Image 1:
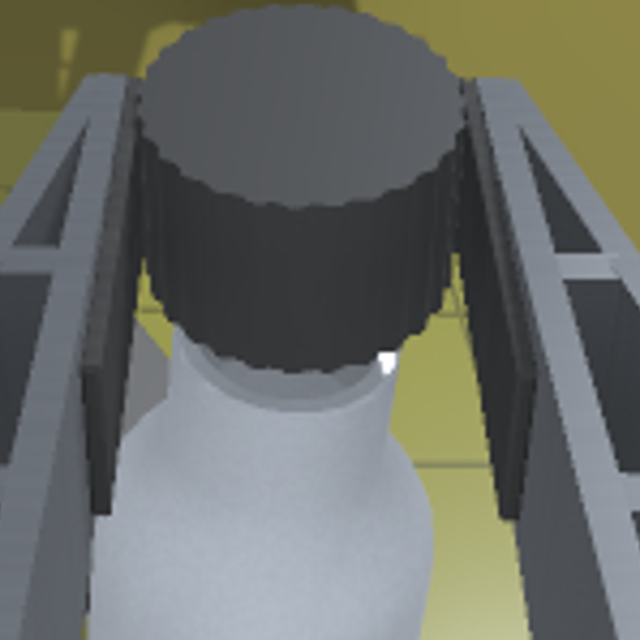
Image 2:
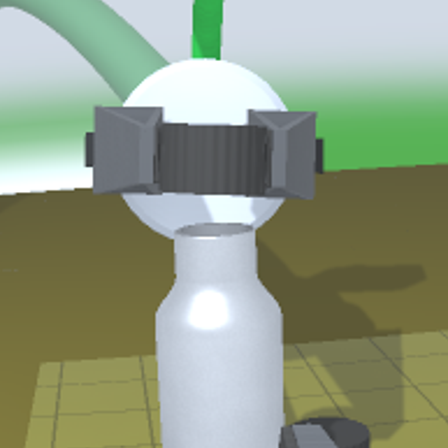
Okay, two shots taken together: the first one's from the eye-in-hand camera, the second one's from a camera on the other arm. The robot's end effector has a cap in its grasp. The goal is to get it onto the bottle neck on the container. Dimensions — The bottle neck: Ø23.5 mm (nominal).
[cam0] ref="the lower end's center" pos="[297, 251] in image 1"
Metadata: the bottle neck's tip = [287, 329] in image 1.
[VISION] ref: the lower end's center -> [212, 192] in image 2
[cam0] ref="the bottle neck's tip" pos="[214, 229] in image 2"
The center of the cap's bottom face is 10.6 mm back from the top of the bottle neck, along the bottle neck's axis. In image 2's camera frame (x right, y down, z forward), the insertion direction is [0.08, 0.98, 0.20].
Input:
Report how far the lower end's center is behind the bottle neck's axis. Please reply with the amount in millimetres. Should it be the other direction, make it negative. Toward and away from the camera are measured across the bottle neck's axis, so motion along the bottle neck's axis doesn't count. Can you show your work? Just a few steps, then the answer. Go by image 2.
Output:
Image 2: lower end at [212, 192], bottle neck at [214, 229]
Image 1: lower end at [297, 251], bottle neck at [287, 329]
Let g be the gap along the axis, d the offset away from image 2's camera, and s the offset to the right in image 2
s ≈ 0.0 mm
In image 2 it looks 10.6 mm out along the axis: 0.98 g + 0.18 d = 10.6
In image 1 it looks 7.3 mm out along the axis: 0.75 g - 0.66 d - 0.05 s = 7.3
Solving: g = 10.6 mm, d = 1.0 mm
Answer: 1.0
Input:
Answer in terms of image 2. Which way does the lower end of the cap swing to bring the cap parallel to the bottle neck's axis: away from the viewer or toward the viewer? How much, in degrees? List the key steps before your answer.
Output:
If it were straight, the cap would be seen about 82° from end-on
It's seen about 87° from end-on
Its top leans 87 - 82 = 5° away from the viewer, so its lower end points toward the viewer
Answer: away, 5 deg
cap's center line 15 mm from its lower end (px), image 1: [300, 130]
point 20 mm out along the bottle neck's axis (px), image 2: [210, 160]
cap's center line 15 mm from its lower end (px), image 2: [213, 139]
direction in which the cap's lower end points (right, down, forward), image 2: [-0.02, 0.99, 0.12]
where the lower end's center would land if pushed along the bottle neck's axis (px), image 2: [214, 228]
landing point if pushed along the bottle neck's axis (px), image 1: [287, 336]
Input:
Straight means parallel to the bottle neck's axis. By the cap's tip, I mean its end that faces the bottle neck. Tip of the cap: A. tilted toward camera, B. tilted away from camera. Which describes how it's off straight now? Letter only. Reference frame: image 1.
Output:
B
